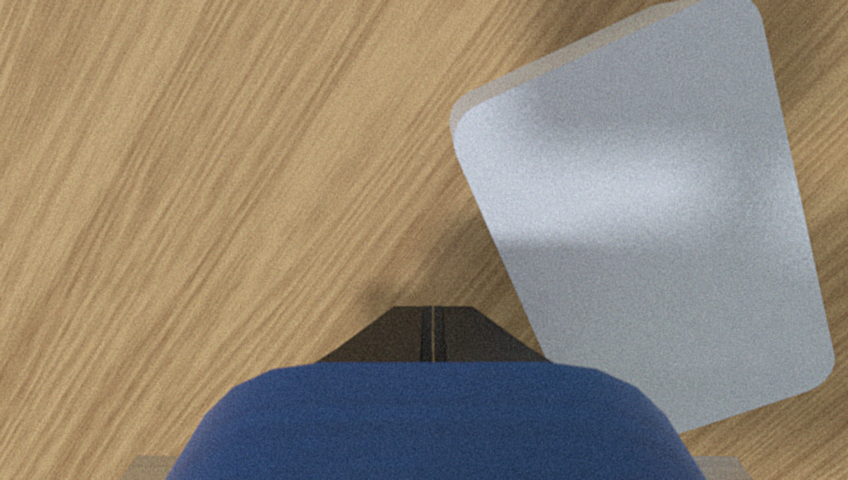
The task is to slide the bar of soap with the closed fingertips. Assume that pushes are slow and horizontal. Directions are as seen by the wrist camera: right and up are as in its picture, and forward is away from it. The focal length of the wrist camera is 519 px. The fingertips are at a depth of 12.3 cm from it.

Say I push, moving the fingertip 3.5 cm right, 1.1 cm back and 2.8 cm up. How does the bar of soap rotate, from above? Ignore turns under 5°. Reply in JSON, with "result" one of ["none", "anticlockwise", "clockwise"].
{"result": "clockwise"}
